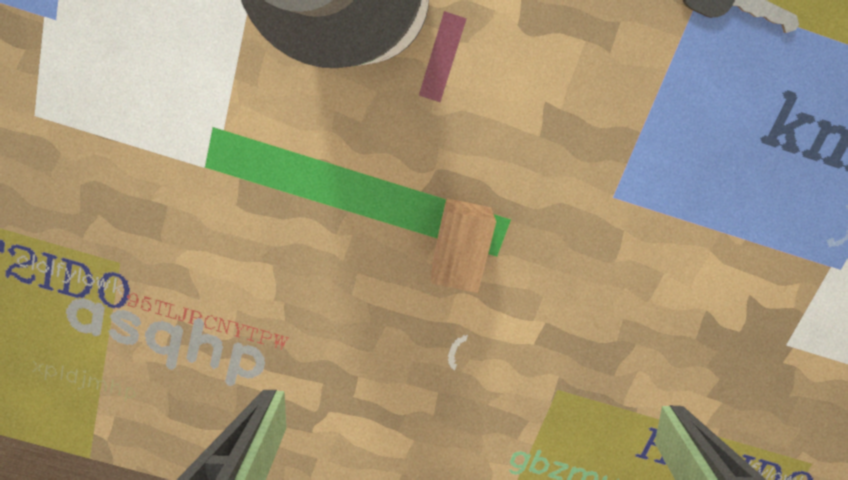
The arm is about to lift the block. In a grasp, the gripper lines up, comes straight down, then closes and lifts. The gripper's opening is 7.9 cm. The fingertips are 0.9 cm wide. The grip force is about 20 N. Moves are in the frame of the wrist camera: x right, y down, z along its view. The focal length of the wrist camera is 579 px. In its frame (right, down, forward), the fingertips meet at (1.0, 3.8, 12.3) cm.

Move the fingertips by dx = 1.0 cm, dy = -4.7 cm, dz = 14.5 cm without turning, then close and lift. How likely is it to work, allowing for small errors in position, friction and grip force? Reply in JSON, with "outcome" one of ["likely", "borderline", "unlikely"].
{"outcome": "likely"}
